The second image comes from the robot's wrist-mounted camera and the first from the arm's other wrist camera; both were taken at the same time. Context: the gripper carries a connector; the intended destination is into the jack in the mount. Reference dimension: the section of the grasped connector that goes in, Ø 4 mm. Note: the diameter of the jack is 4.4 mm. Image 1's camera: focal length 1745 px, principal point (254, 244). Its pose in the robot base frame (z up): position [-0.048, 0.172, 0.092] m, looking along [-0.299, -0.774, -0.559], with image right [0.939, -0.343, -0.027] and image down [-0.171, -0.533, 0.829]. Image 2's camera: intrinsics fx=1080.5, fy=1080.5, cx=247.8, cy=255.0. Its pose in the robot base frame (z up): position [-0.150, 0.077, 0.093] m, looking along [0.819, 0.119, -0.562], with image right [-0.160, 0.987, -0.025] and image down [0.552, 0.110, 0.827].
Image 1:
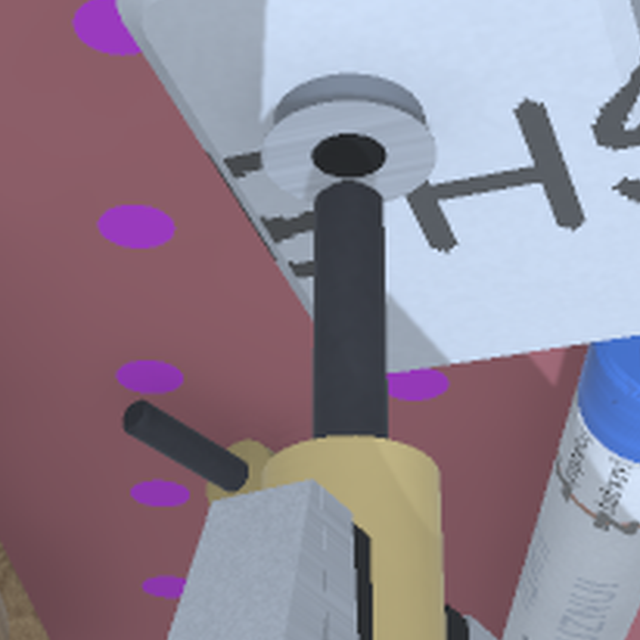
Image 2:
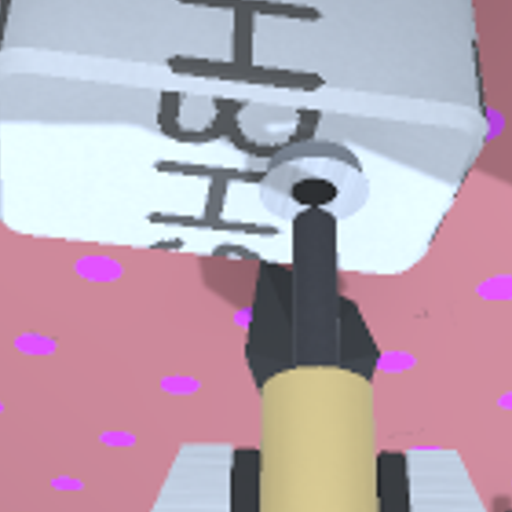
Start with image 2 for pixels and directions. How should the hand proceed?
It's lined up and straight, so slide it straight in.
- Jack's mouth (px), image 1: (348, 155)
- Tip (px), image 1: (348, 194)
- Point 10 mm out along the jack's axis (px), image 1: (349, 301)
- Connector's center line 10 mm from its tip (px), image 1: (349, 344)
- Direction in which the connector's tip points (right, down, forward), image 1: [0.03, -0.83, 0.56]
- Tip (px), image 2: (314, 216)
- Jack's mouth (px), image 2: (313, 192)
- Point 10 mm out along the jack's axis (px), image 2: (315, 282)
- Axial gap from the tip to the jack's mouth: 3 mm
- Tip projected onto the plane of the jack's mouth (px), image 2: (314, 192)
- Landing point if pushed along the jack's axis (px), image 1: (348, 155)
